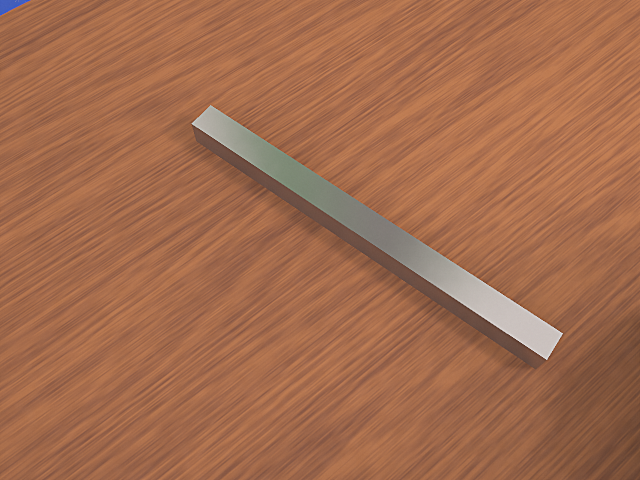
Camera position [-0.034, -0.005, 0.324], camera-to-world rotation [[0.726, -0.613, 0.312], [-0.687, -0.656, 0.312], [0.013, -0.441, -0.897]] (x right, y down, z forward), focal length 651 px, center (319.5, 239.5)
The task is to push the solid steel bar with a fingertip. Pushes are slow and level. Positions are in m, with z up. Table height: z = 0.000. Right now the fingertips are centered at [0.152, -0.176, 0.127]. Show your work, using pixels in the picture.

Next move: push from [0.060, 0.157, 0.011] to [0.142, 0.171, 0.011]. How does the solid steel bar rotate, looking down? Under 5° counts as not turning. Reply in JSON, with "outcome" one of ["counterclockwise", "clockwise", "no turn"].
Center of mass: [362, 228]
Path: [234, 194] to [324, 98]
Looking along the push, its line passes 0.068 m left of the center of mass.
Pushing on the left turns it clockwise.
Answer: {"outcome": "clockwise"}
